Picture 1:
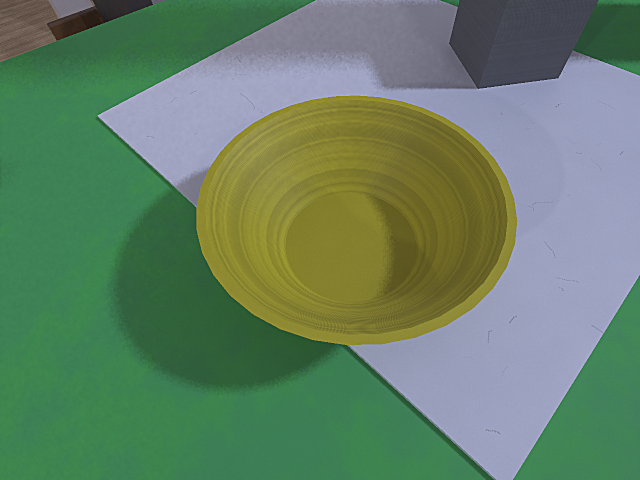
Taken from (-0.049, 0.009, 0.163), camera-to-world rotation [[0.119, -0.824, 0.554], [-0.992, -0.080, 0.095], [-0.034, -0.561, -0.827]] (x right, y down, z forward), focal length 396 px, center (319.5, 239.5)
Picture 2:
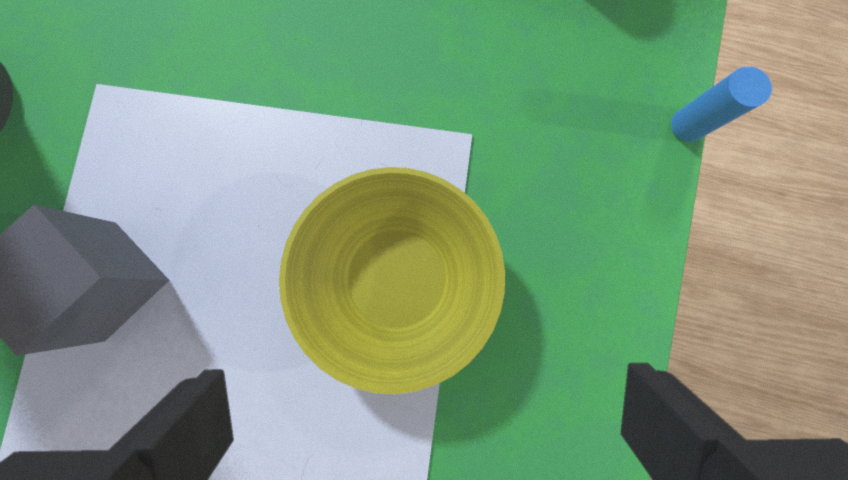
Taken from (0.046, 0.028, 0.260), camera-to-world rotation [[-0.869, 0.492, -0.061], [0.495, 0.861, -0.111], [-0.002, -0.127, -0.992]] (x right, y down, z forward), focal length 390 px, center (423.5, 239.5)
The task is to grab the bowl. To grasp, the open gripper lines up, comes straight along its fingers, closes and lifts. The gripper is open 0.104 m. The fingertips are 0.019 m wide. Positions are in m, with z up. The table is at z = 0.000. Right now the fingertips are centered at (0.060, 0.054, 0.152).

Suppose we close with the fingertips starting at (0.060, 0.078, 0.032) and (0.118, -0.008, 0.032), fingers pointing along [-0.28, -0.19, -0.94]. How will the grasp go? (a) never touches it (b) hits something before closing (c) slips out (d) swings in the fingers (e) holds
b
